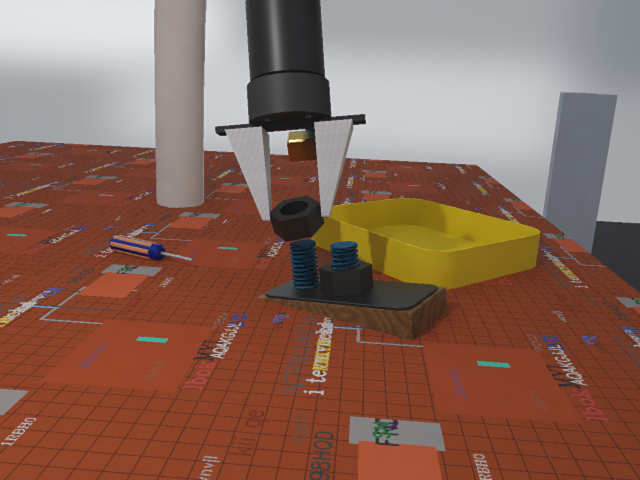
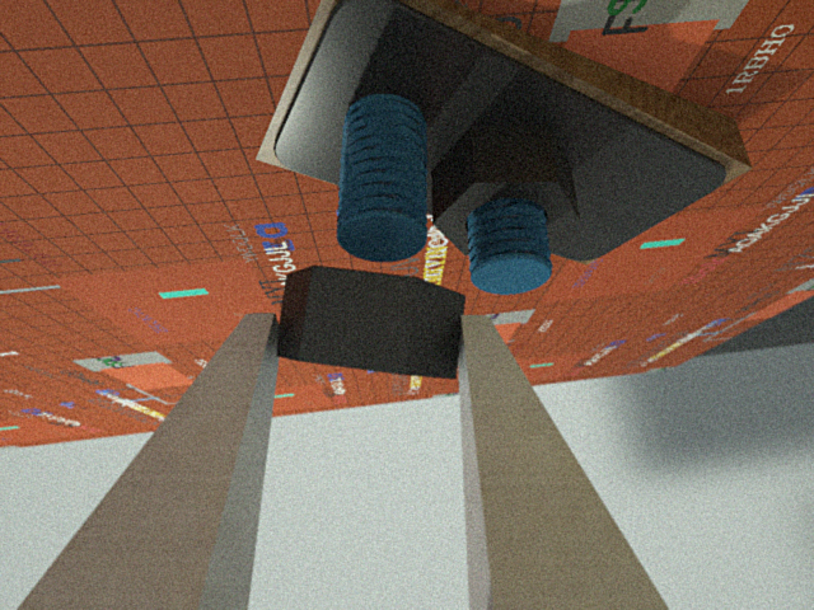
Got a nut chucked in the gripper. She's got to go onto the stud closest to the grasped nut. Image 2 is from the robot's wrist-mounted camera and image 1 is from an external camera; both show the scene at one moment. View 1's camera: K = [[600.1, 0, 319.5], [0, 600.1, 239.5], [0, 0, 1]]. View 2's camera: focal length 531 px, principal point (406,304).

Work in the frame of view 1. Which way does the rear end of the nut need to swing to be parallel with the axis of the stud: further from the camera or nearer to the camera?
further
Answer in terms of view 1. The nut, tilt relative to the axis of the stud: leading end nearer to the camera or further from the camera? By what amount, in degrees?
19° further
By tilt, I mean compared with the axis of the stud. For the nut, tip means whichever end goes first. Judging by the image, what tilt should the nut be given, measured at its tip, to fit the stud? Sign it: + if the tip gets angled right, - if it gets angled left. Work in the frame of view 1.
-9°
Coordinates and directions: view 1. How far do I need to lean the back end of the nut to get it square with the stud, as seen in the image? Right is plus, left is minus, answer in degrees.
9°
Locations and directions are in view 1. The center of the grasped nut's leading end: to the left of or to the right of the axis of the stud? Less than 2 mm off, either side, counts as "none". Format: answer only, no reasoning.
none
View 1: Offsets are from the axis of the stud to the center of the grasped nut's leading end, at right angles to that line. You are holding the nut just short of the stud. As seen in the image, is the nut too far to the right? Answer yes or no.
No
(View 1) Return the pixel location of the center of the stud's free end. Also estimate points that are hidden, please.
(302,242)
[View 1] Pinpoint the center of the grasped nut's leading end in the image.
(299,228)
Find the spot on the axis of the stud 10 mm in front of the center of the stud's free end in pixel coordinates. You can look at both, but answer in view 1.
(301,230)
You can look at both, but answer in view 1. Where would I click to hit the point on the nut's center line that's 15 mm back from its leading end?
(295,213)
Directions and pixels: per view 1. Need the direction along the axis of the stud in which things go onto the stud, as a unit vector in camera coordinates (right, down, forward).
[0.08, 0.98, 0.19]
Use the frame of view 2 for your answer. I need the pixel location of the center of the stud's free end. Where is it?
(381,241)
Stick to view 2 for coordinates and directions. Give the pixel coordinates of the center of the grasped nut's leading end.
(375,284)
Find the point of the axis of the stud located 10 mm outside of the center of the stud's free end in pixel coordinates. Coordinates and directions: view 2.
(380,276)
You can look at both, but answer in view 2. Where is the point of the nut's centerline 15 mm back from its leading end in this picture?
(367,345)
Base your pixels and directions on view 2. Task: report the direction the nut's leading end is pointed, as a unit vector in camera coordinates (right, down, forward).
[0.13, -0.99, 0.10]
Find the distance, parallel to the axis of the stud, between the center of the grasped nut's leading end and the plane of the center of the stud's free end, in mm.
12.2 mm
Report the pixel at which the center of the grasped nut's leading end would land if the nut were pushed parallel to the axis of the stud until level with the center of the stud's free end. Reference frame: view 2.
(376,241)
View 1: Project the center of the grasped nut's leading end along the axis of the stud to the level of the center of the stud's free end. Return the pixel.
(300,242)
